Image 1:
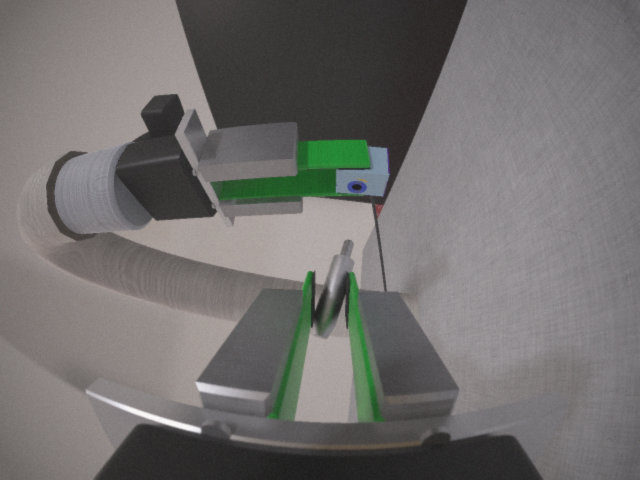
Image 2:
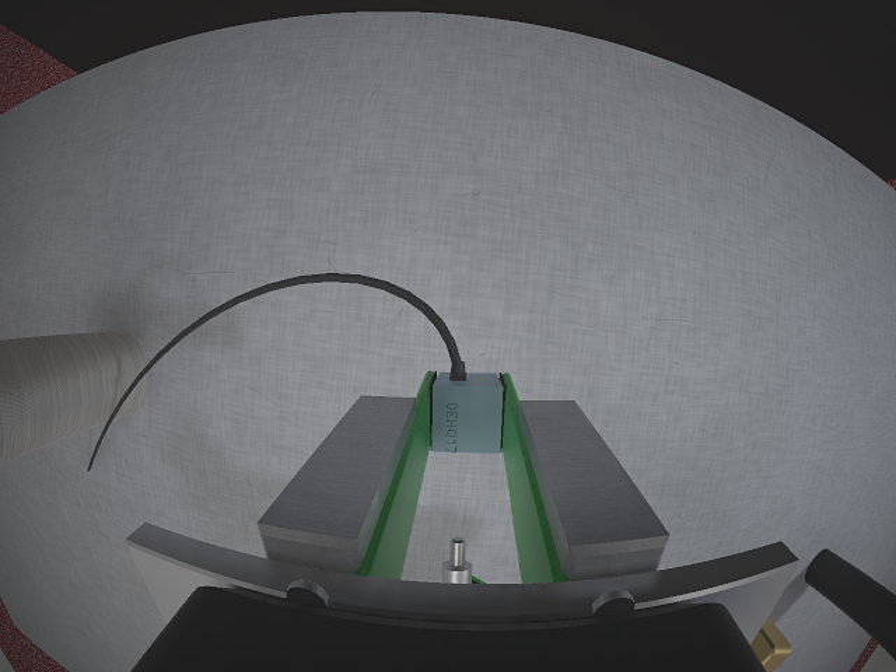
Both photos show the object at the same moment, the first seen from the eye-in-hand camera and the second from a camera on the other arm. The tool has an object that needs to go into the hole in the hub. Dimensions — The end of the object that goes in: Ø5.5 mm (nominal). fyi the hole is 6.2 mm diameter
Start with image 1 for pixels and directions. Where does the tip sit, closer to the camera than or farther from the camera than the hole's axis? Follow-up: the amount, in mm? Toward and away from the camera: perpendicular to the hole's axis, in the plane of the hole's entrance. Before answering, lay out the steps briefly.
Image 1: tip at [349, 241], hole at [356, 187]
Image 2: tip at [458, 538], hole at [456, 441]
Let g be the gap along the axis, d the offset away from image 1's camera, and s the offset to the right in image 1
s ≈ -2.4 mm
In image 1 it looks 28.1 mm out along the axis: 0.78 g + 0.62 d + 0.01 s = 28.1
In image 2 it looks 1.5 mm across the axis (right is positive): -1.0 d + 0.07 s = 1.5
Solving: g = 37.4 mm, d = -1.7 mm
=> 1.7 mm closer

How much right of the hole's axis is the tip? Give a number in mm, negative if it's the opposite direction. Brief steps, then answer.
Tip at [349, 241], hole at [356, 187]
Gap along the axis ≈ 37.3 mm
Pushed straight in, it lands at [352, 185]
Its miss has a component of 4.1 px left
Scale that way ≈ 1.69 px/mm
Offset = 4.1 / 1.69 = 2.4 mm
=> -2.4

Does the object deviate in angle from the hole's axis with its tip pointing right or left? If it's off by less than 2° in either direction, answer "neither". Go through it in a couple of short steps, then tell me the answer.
Tip at [349, 241]
50 mm back along its center line: [320, 334]
If it were straight, that would be at [341, 338]
The difference has a component of 21.9 px left
At about 2.19 px/mm, that's 21.9 / 2.19 = 10.0 mm
Its tail end leans asin(10.0 / 50) = 12° that way, so its tip points right
=> Right
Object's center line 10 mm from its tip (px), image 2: [457, 562]
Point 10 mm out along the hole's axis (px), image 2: [455, 468]
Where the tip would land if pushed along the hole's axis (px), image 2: [460, 443]

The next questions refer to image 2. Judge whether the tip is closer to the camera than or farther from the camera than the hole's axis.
Closer
